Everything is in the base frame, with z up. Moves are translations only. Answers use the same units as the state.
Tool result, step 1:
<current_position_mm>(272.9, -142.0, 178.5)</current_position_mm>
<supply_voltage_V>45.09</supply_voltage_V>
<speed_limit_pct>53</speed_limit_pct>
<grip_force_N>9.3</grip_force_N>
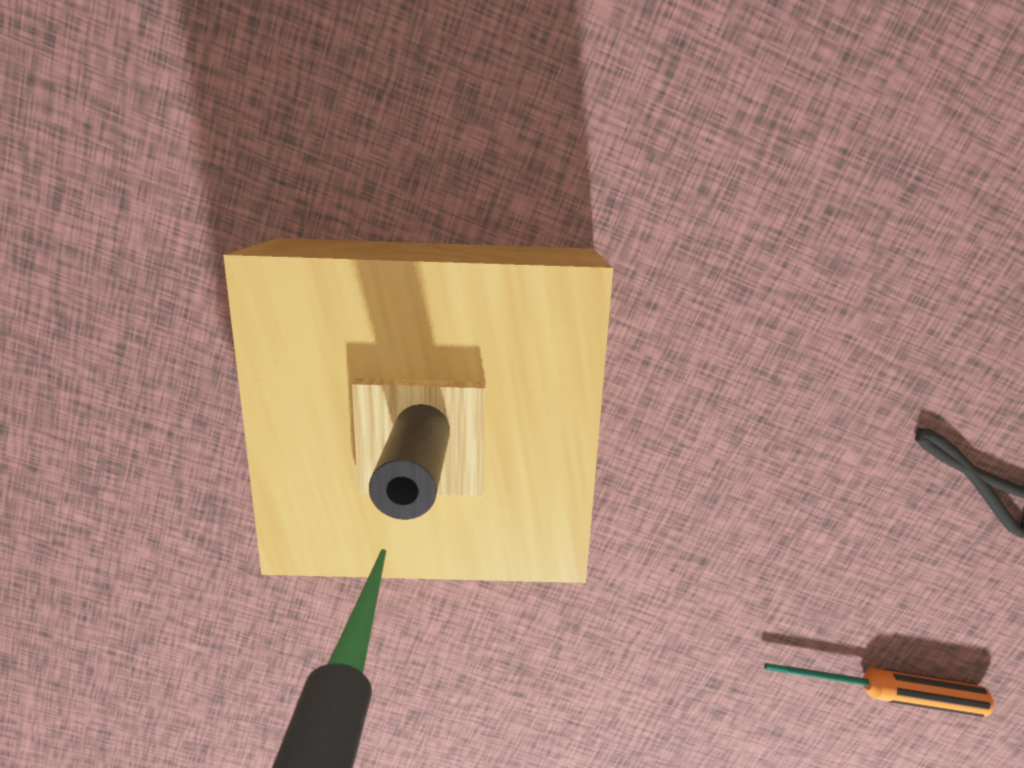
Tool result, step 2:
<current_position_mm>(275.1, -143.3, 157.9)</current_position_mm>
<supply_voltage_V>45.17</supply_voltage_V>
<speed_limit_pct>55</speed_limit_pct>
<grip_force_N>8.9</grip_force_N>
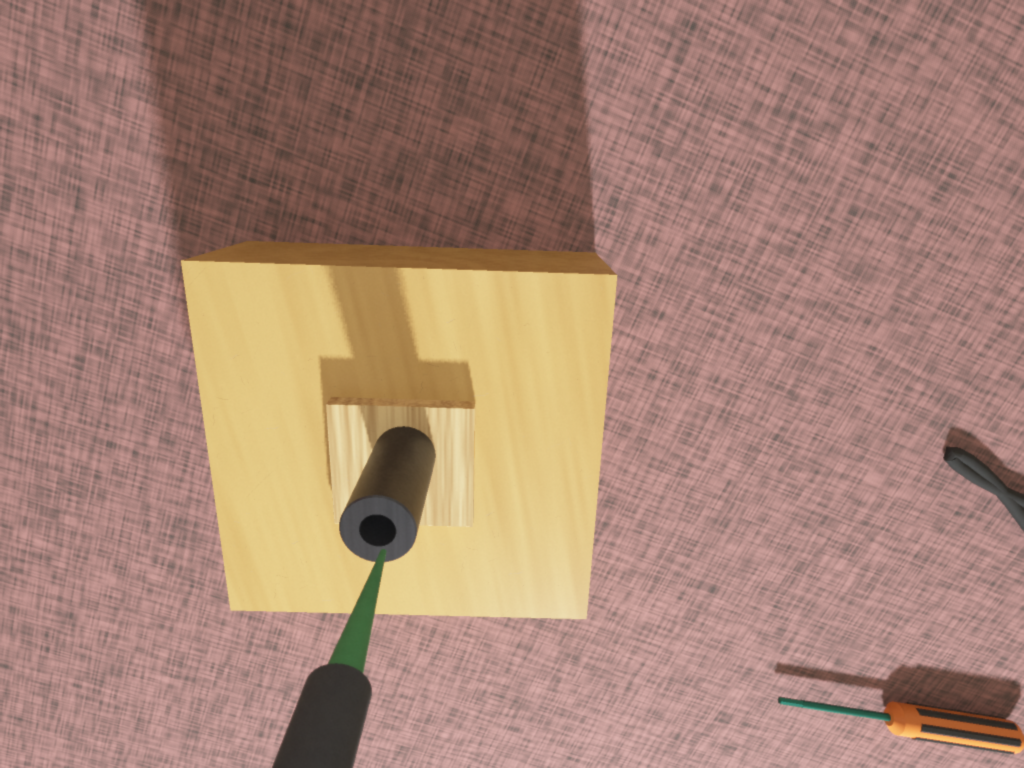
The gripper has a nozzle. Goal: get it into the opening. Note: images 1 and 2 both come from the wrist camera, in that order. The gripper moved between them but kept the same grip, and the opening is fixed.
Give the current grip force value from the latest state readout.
8.9 N
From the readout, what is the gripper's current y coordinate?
-143.3 mm
